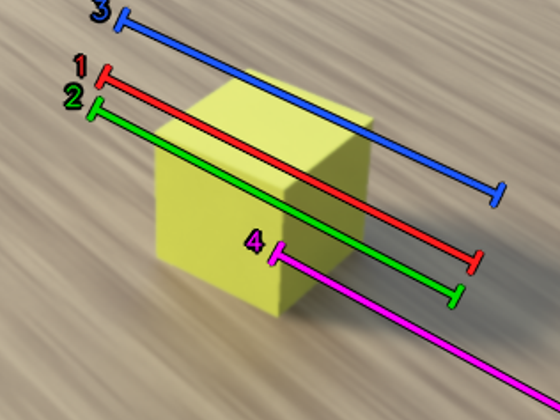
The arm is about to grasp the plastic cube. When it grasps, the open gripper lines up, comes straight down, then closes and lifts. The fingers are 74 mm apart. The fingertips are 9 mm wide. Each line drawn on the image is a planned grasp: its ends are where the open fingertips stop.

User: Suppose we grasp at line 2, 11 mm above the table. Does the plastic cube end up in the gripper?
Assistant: Yes
